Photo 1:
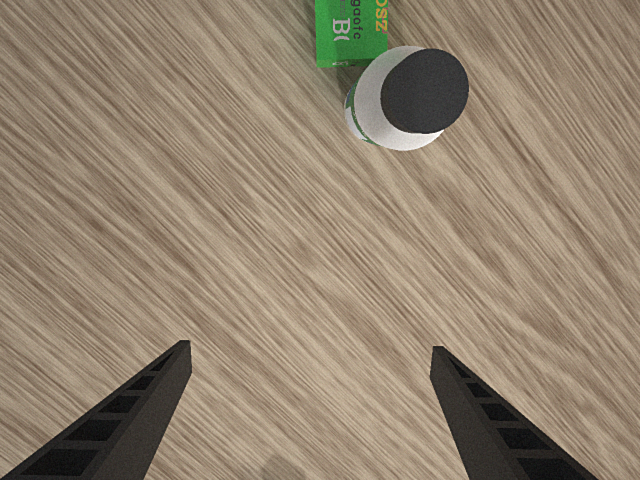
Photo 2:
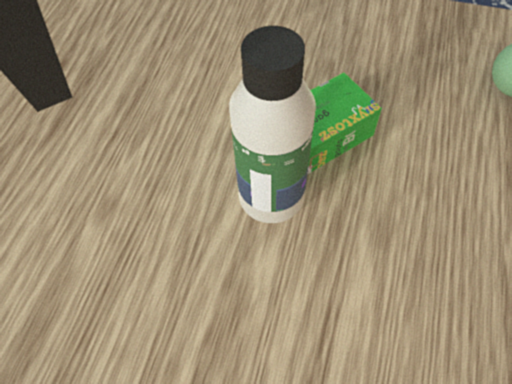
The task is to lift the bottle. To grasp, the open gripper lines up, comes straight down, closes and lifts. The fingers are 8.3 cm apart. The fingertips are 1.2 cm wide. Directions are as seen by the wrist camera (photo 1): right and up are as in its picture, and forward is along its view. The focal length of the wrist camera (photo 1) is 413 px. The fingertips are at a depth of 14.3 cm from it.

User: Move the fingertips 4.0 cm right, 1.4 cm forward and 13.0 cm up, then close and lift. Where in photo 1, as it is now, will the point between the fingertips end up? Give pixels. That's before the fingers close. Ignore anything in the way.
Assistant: (419, 7)

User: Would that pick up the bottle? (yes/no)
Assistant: no
